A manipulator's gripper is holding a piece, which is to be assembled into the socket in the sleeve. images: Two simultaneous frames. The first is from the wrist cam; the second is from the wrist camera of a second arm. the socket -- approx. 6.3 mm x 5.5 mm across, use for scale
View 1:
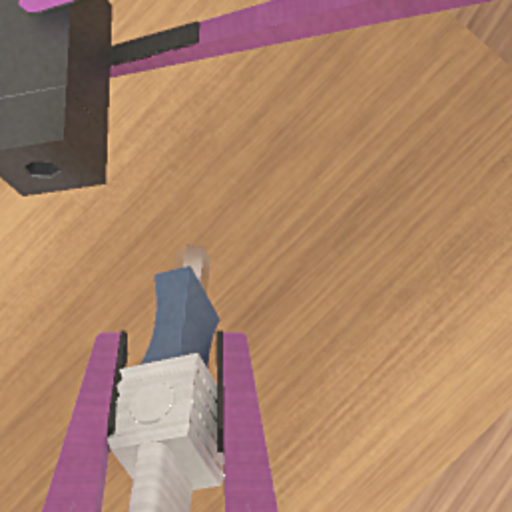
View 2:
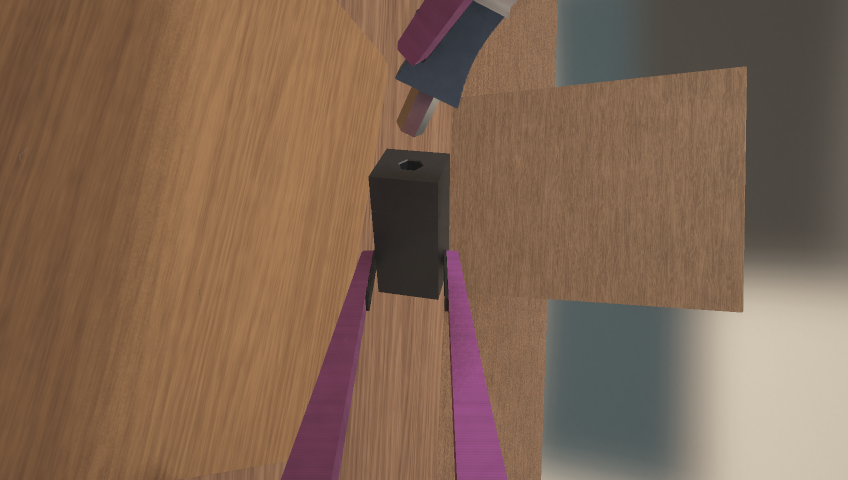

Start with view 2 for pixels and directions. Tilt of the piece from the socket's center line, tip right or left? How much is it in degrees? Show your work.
Tip at (409, 128)
20 mm back along its center line: (456, 28)
If it were straight, that would be at (405, 11)
The difference has a component of 50.2 px right
At about 6.21 px/mm, that's 50.2 / 6.21 = 8.1 mm
Its tail end leans asin(8.1 / 20) = 24° that way, so its tip points left
Answer: left, 24 deg
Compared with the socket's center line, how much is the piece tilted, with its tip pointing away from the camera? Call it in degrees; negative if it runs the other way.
10
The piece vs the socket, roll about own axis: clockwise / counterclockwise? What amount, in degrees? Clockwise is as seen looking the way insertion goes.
counterclockwise, 5 deg
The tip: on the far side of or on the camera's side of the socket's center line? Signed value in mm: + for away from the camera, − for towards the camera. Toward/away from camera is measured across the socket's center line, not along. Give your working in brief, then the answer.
View 2: tip at (409, 128), socket at (410, 164)
View 1: tip at (193, 256), socket at (41, 169)
Let g be the gap along the axis, d the offset away from view 2's camera, and s the offset to the right in view 2
s ≈ 0.0 mm
In view 2 it looks 6.6 mm out along the axis: 0.9 g + 0.44 d = 6.6
In view 1 it looks 23.5 mm across the axis (right is positive): -0.74 d - 0.68 s = 23.5
Solving: g = 22.9 mm, d = -31.8 mm
Answer: -31.8
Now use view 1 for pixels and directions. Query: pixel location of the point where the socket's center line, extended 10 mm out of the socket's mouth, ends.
(38, 222)
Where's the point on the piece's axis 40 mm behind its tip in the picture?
(165, 472)
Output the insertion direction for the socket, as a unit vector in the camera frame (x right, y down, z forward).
[0.01, -0.95, 0.31]
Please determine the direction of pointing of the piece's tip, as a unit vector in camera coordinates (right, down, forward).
[0.10, -0.72, 0.68]
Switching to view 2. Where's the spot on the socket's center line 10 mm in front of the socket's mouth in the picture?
(409, 128)
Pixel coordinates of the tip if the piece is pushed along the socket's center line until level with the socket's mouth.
(413, 232)
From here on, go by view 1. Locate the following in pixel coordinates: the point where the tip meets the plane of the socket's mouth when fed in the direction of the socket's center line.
(194, 121)
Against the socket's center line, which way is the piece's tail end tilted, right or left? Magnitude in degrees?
left, 7 deg
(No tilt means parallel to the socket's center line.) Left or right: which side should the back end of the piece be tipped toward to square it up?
Right
